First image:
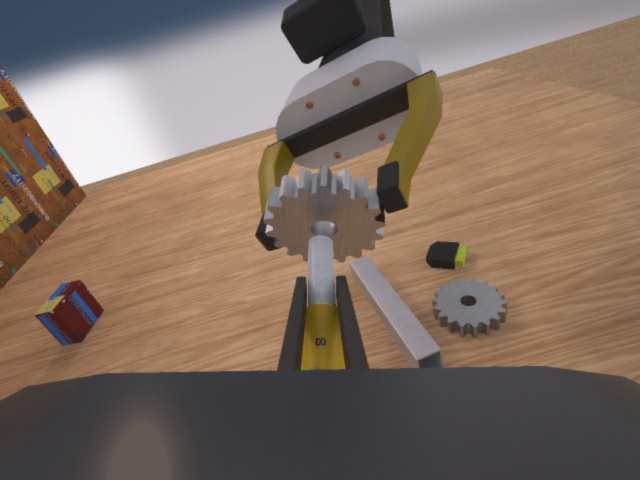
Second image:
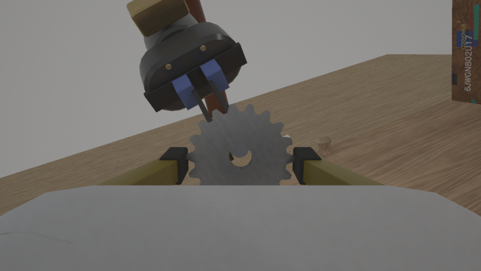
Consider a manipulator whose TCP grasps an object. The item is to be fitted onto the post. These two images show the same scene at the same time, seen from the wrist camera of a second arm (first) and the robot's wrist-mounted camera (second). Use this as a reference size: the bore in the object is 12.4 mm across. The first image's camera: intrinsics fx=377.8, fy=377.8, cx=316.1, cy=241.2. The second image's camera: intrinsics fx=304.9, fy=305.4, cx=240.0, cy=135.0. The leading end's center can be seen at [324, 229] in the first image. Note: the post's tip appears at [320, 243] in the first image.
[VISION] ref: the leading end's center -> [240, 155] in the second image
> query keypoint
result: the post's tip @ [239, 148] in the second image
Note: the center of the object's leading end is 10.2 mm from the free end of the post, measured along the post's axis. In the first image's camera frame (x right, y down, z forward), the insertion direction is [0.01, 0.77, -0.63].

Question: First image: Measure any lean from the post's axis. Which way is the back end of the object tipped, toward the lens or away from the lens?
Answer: Toward the lens

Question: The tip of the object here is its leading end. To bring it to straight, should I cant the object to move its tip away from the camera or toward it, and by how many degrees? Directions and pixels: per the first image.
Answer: Tip toward the camera, 2°

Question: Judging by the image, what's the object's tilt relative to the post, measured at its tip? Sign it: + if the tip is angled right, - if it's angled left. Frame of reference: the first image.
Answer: -4°

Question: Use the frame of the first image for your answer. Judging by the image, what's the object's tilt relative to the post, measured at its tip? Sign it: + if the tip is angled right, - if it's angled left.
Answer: -4°

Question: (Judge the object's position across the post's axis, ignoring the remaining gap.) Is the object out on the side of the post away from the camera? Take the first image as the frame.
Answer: Yes

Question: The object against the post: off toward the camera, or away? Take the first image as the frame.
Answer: away

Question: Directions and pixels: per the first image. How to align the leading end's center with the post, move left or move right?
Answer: Left

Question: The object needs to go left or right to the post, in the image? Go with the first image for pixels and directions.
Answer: Left
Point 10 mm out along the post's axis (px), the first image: [320, 226]
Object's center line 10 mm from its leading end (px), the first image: [324, 213]
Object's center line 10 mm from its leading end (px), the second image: [240, 157]
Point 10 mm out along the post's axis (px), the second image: [240, 149]
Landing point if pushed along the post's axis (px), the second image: [239, 153]
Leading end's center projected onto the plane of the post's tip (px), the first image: [324, 247]
